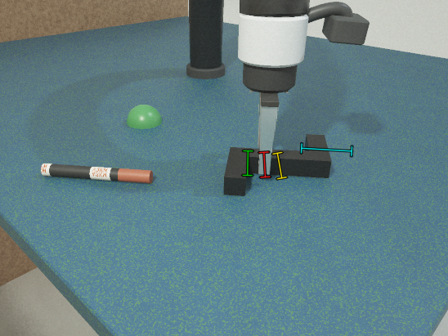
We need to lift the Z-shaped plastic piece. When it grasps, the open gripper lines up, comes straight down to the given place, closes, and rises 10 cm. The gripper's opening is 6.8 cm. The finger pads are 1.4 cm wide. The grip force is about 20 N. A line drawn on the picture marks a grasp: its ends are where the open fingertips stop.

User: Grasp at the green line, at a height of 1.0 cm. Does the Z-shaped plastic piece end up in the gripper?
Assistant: No.
